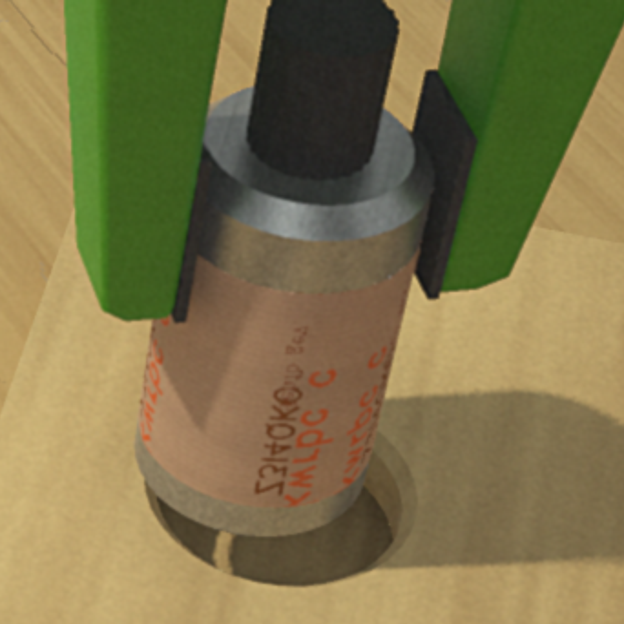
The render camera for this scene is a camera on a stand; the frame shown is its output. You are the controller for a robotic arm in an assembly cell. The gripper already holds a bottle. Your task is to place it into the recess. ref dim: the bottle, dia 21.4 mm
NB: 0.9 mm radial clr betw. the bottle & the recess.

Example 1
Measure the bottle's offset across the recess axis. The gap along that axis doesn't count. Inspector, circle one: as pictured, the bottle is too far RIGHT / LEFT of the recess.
Left
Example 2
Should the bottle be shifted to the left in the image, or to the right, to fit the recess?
It should be shifted to the right.
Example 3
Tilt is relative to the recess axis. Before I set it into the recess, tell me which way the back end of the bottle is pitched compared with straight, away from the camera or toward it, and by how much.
Away from the camera by 2°
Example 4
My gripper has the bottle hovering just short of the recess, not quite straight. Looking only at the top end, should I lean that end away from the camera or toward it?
Toward the camera.
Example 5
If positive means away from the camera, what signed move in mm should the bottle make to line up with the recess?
+1.2 mm
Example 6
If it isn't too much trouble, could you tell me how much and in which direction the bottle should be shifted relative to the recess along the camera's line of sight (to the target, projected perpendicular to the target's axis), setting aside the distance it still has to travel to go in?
1.2 mm away from the camera
